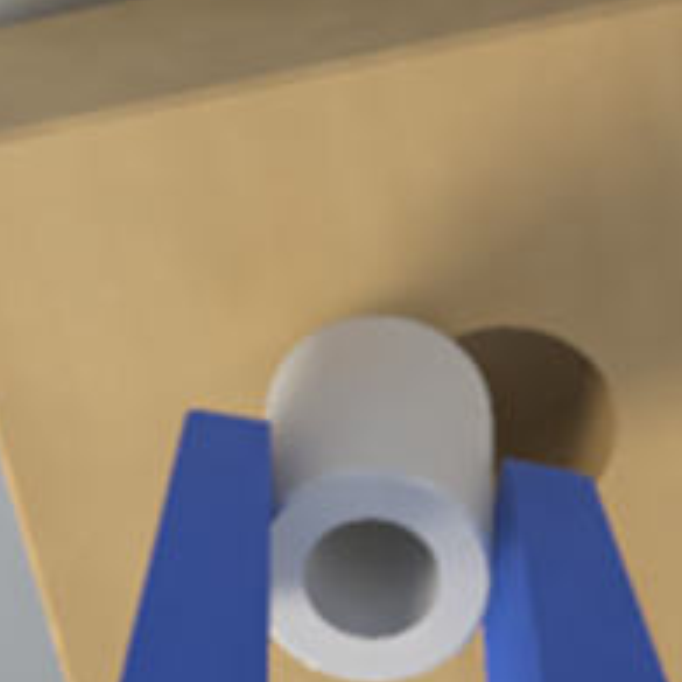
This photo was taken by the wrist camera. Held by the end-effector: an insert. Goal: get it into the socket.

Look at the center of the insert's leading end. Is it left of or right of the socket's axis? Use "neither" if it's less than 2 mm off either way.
Left
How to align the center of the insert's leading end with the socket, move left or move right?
Right
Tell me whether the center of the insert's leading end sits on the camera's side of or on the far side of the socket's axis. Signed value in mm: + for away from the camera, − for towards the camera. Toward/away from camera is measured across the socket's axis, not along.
-1.6
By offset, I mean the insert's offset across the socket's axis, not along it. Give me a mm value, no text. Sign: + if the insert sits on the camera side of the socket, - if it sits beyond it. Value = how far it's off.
1.6
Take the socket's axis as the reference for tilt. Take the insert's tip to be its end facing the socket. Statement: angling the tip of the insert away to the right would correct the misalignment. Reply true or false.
false
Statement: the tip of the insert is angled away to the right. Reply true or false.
true
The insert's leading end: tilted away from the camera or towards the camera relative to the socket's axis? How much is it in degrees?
1 degree away
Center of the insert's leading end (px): (378, 416)
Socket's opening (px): (504, 427)
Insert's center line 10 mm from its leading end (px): (374, 518)
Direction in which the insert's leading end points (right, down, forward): [0.05, -0.32, 0.94]
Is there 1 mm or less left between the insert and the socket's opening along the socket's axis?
Yes
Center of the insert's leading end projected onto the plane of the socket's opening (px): (378, 409)
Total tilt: 2 degrees
